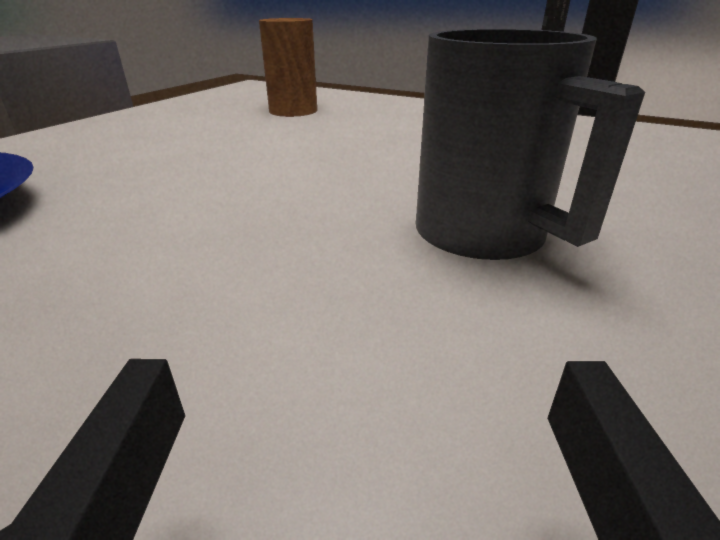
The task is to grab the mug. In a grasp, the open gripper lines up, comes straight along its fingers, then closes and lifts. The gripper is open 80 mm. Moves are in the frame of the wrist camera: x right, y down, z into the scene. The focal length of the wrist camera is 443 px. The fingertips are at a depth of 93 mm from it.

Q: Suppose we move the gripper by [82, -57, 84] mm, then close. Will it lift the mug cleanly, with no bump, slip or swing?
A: No.

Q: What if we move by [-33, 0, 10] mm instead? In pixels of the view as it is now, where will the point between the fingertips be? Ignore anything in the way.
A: [223, 379]

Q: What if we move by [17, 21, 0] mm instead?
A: [444, 487]

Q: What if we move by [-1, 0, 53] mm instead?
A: [359, 346]

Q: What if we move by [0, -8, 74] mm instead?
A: [363, 314]
